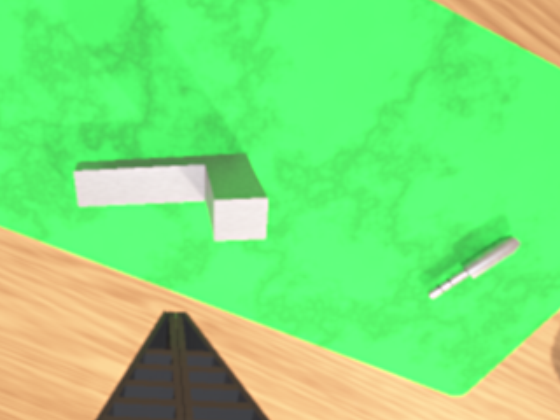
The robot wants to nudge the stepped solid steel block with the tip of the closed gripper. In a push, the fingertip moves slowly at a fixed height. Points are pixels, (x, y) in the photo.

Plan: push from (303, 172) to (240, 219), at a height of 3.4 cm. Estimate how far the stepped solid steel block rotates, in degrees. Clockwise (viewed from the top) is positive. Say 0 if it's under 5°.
18
